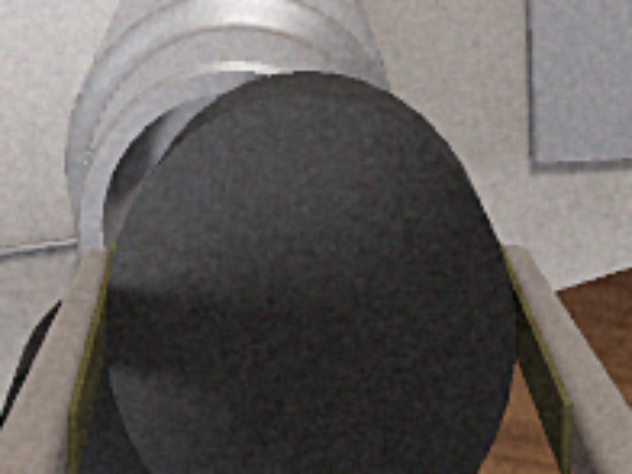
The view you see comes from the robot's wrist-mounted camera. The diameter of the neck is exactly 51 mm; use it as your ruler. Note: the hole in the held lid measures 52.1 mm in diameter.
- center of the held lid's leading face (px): [310, 265]
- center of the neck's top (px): [232, 221]
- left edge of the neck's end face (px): [79, 228]
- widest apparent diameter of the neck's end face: 305 px
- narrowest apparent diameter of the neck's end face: 297 px
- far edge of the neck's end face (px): [235, 371]
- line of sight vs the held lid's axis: 22°
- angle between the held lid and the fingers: 14°
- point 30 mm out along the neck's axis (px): [224, 374]
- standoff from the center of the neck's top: 8 mm
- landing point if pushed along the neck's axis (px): [307, 231]
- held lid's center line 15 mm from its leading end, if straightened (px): [317, 342]

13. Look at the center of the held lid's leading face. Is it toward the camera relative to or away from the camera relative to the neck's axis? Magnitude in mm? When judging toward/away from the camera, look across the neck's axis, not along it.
away, 2 mm

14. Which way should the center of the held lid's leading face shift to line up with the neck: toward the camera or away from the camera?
toward

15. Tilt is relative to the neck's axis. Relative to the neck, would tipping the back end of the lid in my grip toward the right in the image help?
Yes

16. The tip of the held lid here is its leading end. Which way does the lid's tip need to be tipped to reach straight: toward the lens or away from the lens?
Toward the lens, by 13°.

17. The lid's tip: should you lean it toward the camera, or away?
toward
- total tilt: 14°
